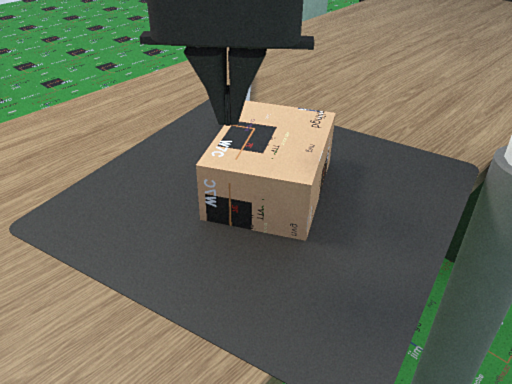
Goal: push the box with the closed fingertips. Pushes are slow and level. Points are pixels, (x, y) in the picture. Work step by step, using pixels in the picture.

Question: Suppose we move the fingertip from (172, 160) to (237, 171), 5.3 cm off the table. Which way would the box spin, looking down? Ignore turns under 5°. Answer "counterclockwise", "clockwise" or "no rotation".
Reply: Center of mass: (271, 163)
Looking along the push, its line passes 5.1 cm right of the center of mass.
Pushing on the right turns it counterclockwise.
Answer: counterclockwise
